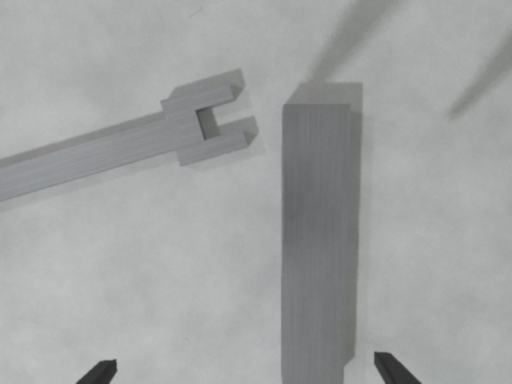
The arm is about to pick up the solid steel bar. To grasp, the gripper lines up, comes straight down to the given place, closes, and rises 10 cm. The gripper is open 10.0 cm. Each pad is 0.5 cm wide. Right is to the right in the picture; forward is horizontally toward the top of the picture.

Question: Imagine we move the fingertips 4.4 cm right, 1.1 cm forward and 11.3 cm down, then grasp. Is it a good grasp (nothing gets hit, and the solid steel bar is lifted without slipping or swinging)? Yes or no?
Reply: Yes

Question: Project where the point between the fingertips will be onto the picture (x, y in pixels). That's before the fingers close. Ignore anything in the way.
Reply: [312, 250]

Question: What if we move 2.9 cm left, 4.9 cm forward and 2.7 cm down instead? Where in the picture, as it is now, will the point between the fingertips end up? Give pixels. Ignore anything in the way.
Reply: [183, 223]

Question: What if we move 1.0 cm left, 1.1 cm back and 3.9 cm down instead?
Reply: [228, 335]

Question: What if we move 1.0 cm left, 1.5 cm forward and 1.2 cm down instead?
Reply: [222, 310]

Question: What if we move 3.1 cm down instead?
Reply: [247, 322]

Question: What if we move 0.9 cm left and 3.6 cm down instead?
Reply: [229, 317]

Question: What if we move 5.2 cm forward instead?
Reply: [245, 231]
